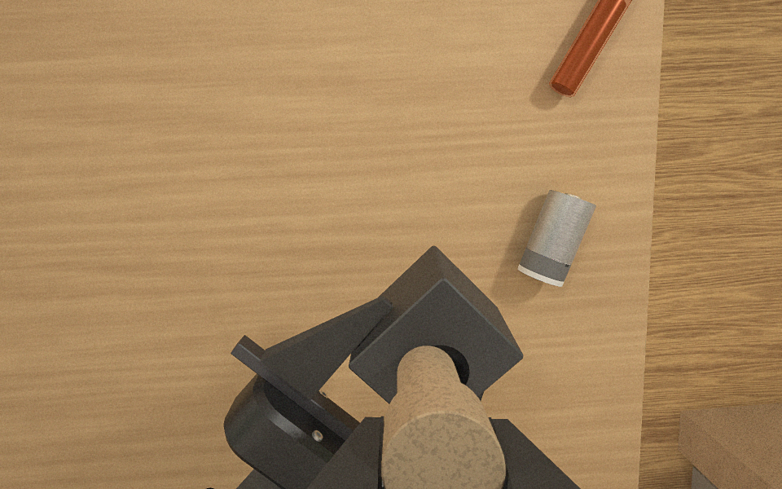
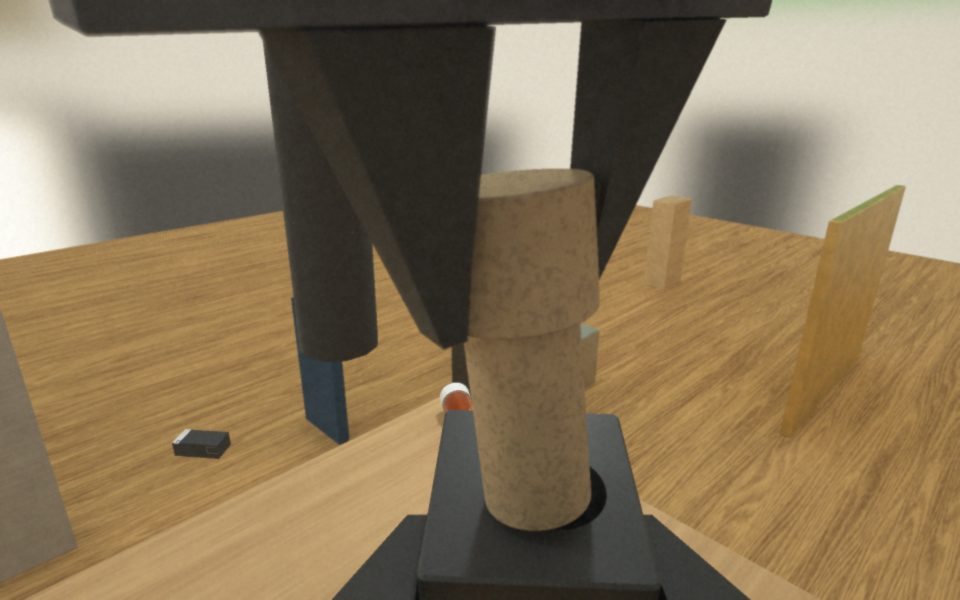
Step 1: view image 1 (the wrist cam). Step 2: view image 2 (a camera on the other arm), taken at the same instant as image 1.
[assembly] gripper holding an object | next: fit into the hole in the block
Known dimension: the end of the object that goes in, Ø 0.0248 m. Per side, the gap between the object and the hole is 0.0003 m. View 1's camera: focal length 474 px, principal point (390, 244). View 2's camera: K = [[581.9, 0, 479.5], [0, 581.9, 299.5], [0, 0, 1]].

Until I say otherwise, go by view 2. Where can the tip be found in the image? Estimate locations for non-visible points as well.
(537, 493)
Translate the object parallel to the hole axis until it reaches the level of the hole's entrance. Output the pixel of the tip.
(537, 499)
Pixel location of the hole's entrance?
(553, 488)
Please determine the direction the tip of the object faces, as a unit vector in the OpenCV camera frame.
[0.12, 0.94, 0.33]
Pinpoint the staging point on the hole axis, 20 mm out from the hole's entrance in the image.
(558, 422)
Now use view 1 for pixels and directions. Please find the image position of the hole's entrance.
(439, 372)
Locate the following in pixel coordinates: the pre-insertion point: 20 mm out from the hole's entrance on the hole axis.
(444, 398)
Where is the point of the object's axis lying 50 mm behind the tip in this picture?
(436, 431)
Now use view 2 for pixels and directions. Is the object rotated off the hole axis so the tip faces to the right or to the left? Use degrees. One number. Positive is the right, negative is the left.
7
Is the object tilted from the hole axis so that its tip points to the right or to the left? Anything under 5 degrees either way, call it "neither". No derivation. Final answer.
Right
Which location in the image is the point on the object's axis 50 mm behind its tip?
(517, 292)
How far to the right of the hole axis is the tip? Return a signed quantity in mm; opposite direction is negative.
-4
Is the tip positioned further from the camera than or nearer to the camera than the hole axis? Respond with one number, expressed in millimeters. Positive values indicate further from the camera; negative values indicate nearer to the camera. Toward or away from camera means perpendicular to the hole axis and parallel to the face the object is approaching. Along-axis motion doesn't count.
-4
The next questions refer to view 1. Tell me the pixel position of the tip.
(426, 374)
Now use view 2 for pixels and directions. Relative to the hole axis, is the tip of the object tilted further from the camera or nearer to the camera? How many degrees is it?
Nearer, 6 degrees
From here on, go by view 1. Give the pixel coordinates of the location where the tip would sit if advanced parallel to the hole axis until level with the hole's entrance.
(426, 372)
